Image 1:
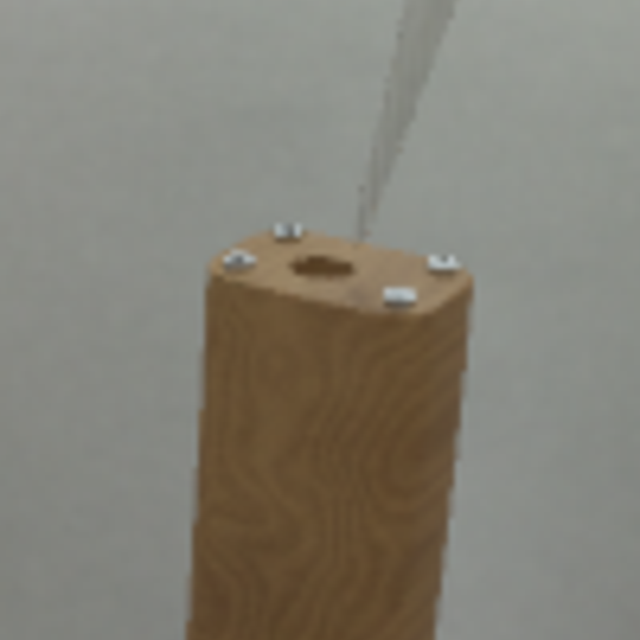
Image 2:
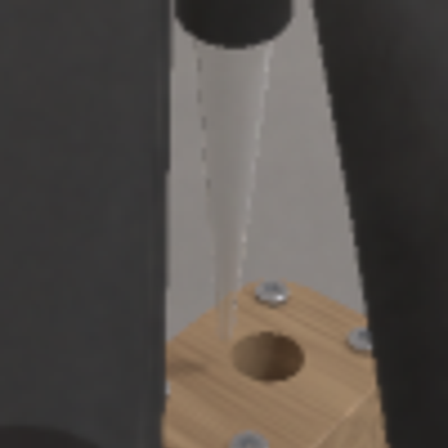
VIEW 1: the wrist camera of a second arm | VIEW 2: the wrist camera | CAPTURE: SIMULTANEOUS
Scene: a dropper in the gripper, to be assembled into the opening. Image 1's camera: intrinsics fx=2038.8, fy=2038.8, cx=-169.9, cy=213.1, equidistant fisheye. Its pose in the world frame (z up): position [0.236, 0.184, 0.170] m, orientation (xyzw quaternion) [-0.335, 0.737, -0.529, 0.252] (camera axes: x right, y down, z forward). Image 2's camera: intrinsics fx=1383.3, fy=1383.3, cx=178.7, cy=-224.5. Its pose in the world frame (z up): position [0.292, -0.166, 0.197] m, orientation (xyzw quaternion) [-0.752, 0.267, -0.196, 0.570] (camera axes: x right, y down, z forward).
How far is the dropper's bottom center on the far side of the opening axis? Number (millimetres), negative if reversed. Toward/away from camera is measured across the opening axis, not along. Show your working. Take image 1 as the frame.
Image 1: bottom at [356, 244], opening at [322, 268]
Image 2: bottom at [225, 336], opening at [267, 356]
Let g be the gap along the axis, d the offset away from image 1's camera, and s the offset to the right in image 1
s ≈ 4.6 mm
In image 1 it looks 3.8 mm out along the axis: 0.94 g + 0.33 d = 3.8
In image 2 it looks -5.6 mm across the axis (right is positive): 0.98 d - 0.22 s = -5.6
Solving: g = 5.7 mm, d = -4.7 mm
Answer: -4.7
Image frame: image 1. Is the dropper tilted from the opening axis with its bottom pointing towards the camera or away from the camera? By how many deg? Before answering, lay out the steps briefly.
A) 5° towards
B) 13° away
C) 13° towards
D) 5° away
If it were straight, the dropper would be seen about 71° from end-on
It's seen about 76° from end-on
Its back end leans 76 - 71 = 5° away from the camera, so its bottom points towards the camera
Answer: A
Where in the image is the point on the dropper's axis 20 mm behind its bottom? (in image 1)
[396, 112]
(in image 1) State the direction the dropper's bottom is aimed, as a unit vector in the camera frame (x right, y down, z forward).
[-0.23, 0.93, 0.29]
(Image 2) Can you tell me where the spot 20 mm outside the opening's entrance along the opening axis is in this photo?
[269, 227]
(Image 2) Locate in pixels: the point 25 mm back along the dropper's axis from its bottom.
[228, 201]
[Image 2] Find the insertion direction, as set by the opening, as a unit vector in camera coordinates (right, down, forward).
[0.01, 0.96, 0.27]
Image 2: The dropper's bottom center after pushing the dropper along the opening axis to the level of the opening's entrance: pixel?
[225, 372]
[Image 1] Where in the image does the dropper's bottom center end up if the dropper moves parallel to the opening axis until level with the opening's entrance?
[353, 281]
